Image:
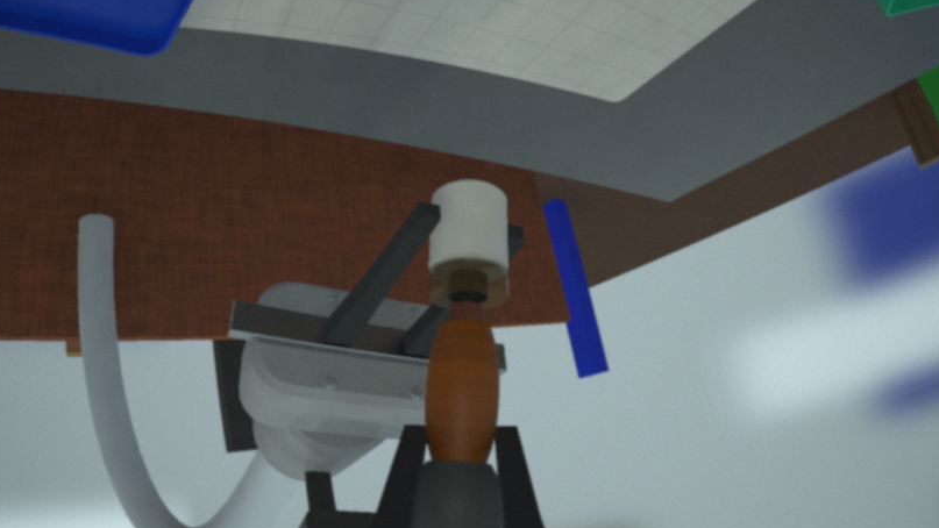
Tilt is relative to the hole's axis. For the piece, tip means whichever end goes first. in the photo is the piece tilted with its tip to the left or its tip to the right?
right

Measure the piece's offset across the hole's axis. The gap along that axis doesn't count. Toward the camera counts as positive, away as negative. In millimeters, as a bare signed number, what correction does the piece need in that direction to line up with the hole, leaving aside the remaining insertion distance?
6
